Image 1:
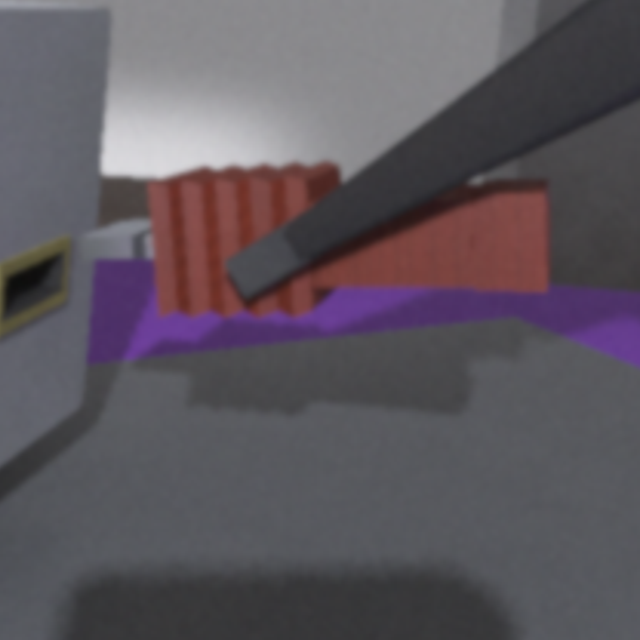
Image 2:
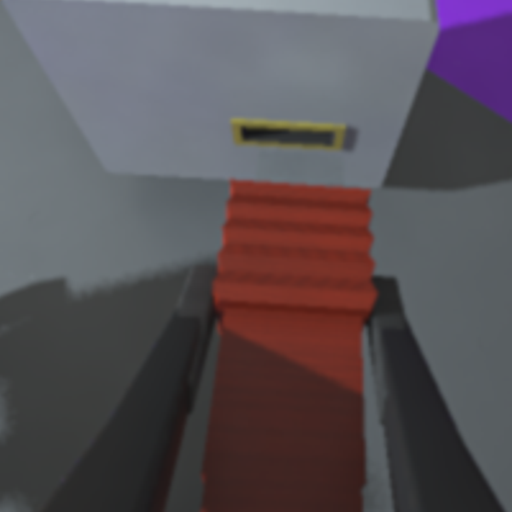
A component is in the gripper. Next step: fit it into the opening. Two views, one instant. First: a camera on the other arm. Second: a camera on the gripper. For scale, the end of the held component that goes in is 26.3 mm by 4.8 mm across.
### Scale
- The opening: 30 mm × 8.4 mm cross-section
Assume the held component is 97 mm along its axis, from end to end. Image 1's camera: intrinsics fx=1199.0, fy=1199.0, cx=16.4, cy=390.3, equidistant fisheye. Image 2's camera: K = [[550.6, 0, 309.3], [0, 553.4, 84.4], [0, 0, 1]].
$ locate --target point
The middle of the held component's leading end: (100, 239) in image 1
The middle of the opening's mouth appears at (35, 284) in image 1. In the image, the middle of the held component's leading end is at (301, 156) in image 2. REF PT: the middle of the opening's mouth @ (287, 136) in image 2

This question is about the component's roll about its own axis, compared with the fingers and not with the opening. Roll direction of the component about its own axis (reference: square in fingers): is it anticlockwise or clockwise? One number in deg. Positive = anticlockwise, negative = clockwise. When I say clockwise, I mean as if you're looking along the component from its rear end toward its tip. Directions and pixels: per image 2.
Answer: -1
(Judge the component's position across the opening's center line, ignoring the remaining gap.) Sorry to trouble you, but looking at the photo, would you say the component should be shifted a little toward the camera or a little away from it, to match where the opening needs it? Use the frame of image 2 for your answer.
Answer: away
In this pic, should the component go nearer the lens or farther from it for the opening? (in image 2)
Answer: Farther
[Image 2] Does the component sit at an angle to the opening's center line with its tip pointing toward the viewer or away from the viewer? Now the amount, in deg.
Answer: 11° away
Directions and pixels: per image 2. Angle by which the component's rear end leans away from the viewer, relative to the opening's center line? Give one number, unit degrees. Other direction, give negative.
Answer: -11
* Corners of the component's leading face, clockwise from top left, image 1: (77, 237), (120, 222), (122, 241), (79, 258)
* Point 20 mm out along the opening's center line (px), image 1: (117, 299)
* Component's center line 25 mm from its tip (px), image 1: (207, 236)
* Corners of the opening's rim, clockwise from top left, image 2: (243, 128), (332, 133), (330, 145), (244, 140)
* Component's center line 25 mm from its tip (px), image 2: (297, 229)
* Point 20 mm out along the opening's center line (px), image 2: (283, 192)
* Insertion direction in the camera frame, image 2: [0.04, -0.83, 0.56]
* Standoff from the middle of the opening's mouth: 13 mm
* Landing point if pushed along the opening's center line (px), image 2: (303, 120)
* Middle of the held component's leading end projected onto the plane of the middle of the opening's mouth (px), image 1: (47, 230)
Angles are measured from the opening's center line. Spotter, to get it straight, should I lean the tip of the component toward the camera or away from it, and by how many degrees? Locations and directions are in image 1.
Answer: Toward the camera, 3°
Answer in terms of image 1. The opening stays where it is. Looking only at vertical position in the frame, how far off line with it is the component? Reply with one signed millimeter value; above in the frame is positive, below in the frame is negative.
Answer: +12 mm
